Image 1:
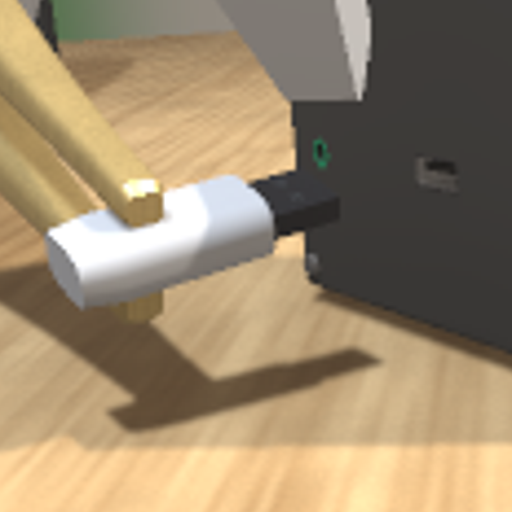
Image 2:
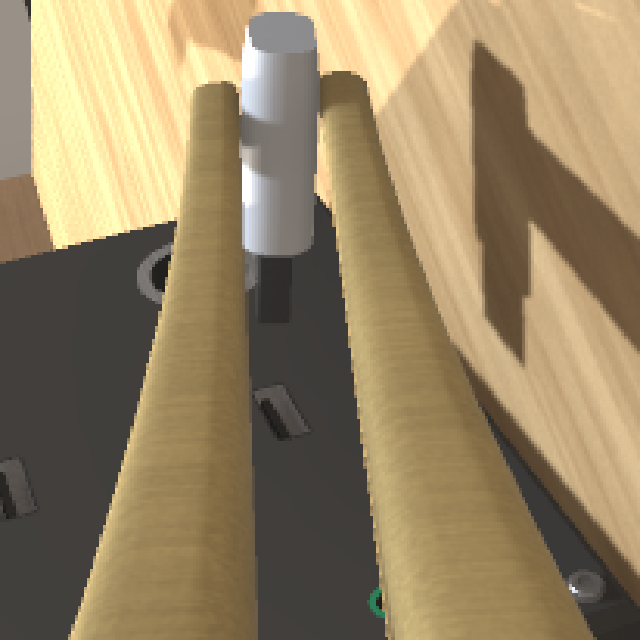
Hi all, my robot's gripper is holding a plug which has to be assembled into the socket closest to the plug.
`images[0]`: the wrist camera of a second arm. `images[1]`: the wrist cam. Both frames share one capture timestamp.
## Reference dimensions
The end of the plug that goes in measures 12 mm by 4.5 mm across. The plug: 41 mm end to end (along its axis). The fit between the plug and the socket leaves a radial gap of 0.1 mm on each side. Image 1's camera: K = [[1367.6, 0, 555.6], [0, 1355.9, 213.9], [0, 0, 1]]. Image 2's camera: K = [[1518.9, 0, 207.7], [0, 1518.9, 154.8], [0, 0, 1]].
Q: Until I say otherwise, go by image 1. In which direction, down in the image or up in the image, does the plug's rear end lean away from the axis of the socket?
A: Down
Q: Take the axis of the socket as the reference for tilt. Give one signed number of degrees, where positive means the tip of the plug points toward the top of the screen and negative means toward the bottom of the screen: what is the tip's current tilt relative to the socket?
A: 6
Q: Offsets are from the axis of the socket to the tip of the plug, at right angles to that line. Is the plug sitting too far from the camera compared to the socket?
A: Yes
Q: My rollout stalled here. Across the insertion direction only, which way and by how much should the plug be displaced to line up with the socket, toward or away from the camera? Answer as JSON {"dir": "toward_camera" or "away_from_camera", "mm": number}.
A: {"dir": "toward_camera", "mm": 1.1}
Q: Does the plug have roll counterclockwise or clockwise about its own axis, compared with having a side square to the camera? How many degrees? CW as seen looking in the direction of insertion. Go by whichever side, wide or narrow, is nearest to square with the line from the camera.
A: Can't tell exactly from this view: somewhere between 54 degrees clockwise and 26 degrees clockwise. I'd look again from closer, or from another side.
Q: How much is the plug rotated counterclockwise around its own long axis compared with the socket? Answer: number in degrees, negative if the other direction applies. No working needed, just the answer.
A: -18
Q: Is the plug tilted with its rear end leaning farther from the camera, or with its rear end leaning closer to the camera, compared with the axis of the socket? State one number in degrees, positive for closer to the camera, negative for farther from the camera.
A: -1
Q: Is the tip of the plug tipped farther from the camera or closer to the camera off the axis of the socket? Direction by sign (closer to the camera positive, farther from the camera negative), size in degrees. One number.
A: +1
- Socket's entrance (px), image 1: x=436, y=174
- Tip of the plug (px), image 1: x=321, y=193
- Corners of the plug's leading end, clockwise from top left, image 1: x=301, y=166, x=340, y=195, x=341, y=220, x=303, y=190
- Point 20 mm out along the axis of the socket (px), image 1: x=329, y=193
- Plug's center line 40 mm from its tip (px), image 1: x=73, y=267
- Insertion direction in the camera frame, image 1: [0.79, -0.17, 0.58]
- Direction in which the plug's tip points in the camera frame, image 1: [0.78, -0.27, 0.56]
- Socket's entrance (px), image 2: x=280, y=411
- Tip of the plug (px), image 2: x=272, y=301
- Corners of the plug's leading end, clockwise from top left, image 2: x=255, y=278, x=286, y=278, x=289, y=325, x=257, y=324
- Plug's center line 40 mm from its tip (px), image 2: x=281, y=42
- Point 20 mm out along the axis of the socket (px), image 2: x=270, y=301
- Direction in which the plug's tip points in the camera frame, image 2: [-0.01, 0.89, 0.46]
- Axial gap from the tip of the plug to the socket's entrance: 20.8 mm
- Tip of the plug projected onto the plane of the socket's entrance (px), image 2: x=282, y=416
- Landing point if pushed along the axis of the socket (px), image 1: x=432, y=173
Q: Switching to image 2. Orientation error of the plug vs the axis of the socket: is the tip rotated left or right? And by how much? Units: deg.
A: Left, 6 degrees
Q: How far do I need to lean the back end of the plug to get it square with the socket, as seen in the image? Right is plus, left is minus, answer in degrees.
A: -6°
